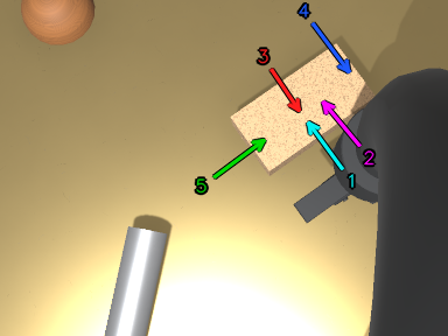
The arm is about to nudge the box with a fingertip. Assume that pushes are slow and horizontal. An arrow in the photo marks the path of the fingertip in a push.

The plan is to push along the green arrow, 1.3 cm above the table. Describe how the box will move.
It slides along with almost no turn.
